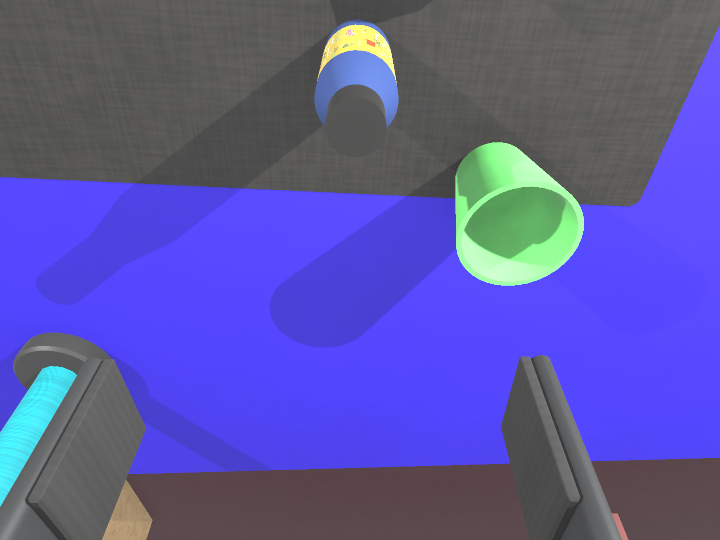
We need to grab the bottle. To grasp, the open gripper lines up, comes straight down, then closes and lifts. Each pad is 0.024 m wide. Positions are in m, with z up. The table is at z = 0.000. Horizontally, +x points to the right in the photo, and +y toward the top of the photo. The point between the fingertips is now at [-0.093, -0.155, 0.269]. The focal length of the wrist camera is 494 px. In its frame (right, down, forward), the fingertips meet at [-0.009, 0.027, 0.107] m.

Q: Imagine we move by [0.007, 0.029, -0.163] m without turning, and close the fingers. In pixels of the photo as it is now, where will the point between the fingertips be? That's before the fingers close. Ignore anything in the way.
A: [357, 52]

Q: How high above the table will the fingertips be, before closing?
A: 0.106 m

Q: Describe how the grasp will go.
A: The fingers miss it, and close on air.

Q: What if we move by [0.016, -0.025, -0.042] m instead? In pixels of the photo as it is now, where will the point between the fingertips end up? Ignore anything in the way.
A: [382, 335]

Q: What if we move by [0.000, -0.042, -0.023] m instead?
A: [331, 420]

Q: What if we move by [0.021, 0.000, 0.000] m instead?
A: [414, 394]

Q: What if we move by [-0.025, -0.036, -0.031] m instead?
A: [252, 386]

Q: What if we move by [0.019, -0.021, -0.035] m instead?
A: [395, 345]

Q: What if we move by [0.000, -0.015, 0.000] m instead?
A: [323, 434]

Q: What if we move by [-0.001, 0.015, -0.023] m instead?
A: [320, 275]
